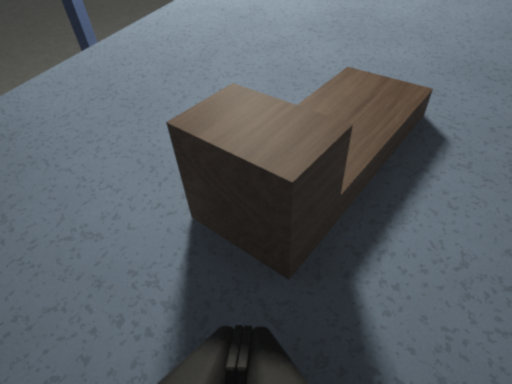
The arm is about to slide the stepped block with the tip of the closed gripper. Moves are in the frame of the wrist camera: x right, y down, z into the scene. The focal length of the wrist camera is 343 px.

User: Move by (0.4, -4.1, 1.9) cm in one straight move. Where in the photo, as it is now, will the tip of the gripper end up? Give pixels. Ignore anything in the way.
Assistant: (258, 207)

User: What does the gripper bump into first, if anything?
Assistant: The stepped block
